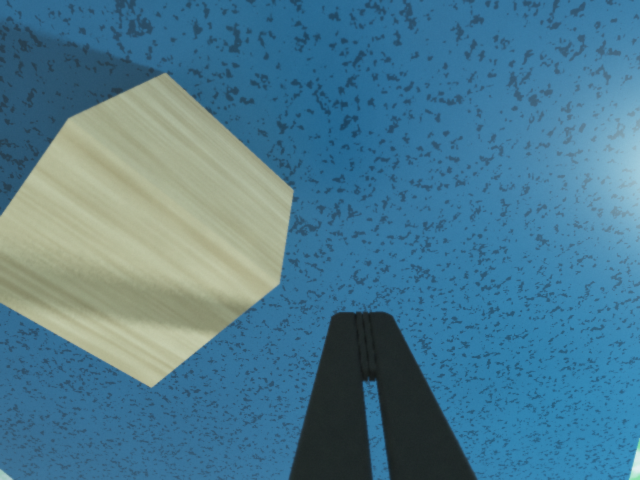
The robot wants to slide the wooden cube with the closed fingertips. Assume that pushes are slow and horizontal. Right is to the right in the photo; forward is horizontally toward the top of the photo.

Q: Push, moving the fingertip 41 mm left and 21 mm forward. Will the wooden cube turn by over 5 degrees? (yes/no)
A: yes

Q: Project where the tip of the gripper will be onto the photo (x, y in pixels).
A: (201, 253)

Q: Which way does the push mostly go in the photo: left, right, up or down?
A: left

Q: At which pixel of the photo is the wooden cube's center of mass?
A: (158, 225)

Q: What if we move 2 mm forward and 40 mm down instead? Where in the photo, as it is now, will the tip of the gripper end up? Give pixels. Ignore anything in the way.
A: (352, 235)

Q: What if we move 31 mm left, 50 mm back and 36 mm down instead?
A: (273, 348)

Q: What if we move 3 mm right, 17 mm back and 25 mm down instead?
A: (362, 305)
